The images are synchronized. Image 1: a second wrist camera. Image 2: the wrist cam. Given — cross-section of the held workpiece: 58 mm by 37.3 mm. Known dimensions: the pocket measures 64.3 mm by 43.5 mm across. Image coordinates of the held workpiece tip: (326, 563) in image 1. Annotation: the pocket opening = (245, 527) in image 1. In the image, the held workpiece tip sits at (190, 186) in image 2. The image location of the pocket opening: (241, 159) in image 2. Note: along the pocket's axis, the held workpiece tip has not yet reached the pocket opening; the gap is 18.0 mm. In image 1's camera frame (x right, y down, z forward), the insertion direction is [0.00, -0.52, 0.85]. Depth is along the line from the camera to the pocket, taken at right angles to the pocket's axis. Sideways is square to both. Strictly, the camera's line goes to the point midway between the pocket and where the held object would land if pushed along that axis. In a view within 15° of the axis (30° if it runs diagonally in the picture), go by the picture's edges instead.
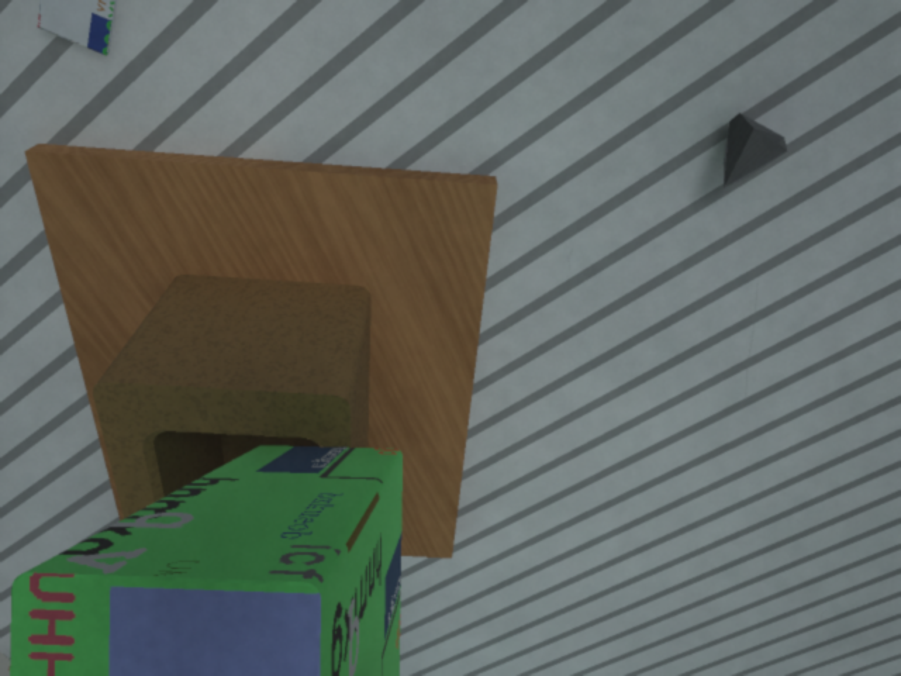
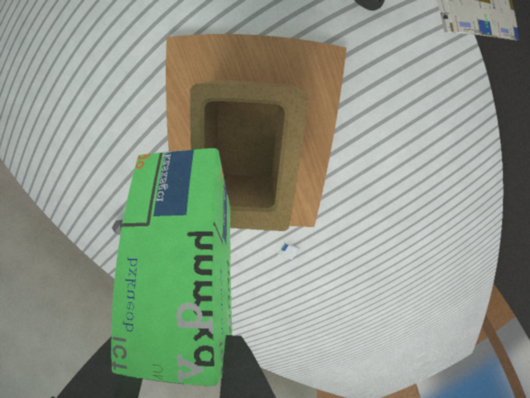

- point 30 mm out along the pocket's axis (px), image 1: (213, 625)
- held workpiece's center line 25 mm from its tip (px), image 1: (300, 604)
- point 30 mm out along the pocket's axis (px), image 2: (236, 182)
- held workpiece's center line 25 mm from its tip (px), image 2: (186, 231)
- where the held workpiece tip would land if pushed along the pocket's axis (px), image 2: (198, 172)
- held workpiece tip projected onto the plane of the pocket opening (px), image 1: (336, 508)
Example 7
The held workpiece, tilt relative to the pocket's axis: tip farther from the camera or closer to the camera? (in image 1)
farther
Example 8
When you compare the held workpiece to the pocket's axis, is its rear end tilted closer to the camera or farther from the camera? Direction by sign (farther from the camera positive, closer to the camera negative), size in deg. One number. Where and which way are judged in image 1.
-30
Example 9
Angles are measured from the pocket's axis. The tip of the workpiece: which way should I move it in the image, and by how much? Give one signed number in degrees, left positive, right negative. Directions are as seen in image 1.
11°
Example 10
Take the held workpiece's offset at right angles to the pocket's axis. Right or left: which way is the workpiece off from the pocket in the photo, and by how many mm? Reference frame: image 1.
Right, 22.8 mm
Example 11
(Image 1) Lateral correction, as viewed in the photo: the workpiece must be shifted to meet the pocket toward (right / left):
Left
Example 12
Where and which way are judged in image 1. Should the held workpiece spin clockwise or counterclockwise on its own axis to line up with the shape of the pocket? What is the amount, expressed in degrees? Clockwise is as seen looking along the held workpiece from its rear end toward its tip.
4° clockwise
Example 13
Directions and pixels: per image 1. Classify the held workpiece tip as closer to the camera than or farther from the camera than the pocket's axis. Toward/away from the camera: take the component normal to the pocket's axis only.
closer
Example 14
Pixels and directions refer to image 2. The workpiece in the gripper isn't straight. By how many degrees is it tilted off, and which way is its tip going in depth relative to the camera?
28°, tip toward the camera
